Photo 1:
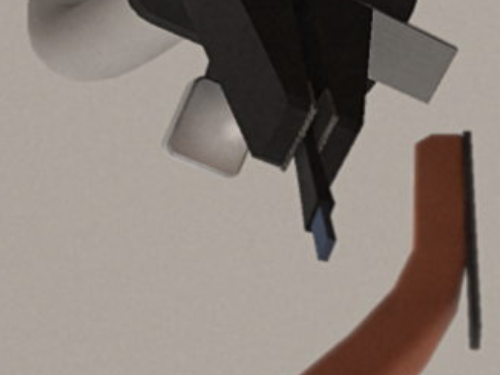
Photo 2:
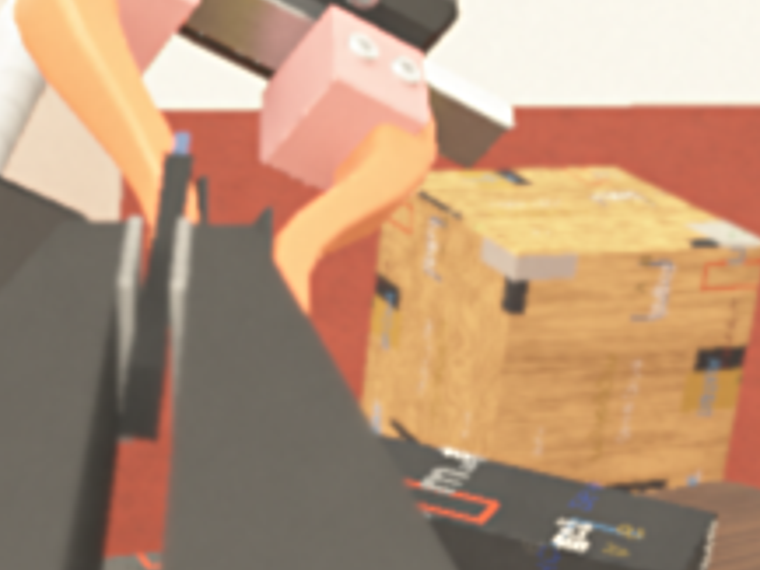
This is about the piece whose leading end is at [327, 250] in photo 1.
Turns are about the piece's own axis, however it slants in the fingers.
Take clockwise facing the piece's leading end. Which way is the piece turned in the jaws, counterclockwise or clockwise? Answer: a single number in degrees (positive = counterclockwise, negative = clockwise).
6
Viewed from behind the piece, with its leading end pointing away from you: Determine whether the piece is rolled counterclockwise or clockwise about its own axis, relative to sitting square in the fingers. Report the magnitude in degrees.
6 deg clockwise
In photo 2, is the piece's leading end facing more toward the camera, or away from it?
away
